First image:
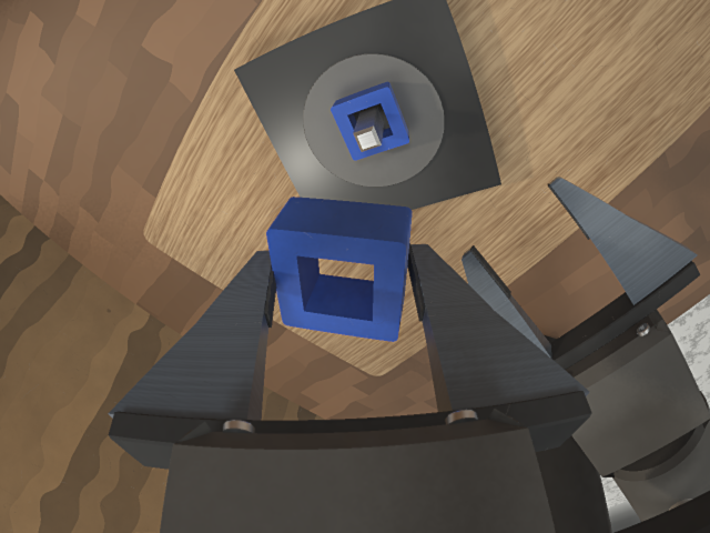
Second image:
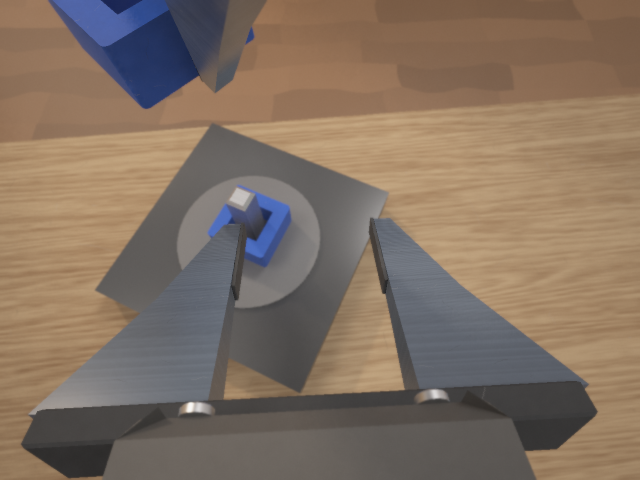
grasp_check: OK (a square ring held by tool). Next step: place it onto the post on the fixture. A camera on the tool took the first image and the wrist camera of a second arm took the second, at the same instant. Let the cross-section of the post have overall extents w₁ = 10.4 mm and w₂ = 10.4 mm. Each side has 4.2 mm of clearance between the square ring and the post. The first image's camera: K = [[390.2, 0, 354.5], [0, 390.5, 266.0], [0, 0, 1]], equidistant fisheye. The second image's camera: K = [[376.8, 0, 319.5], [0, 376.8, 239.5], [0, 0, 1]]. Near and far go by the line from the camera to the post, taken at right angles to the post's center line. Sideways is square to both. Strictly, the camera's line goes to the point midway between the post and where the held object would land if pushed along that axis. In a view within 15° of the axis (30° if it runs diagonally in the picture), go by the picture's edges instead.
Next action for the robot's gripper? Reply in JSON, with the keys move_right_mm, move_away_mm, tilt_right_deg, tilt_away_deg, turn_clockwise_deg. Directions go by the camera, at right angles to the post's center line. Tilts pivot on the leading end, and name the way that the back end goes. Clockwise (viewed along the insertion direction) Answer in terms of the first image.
{"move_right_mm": -1.9, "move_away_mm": -2.7, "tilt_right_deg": 6, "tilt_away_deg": -2, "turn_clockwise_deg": -22}
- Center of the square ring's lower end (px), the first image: [349, 252]
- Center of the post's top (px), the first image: [367, 140]
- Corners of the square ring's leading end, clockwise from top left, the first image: [288, 195], [412, 206], [404, 302], [299, 288]
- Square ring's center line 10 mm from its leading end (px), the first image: [341, 274]
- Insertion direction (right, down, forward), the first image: [0.10, -0.61, 0.79]
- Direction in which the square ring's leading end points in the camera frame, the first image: [0.20, -0.61, 0.76]
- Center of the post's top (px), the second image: [239, 196]
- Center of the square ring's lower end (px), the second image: [167, 42]
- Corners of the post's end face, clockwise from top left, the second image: [237, 187], [250, 193], [242, 205], [229, 200]
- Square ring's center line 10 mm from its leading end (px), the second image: [148, 3]
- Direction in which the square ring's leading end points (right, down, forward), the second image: [0.08, 0.43, 0.90]
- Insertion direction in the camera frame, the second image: [0.00, 0.38, 0.93]
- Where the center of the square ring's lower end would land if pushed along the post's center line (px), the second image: [236, 202]
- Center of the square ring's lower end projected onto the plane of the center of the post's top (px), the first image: [369, 146]
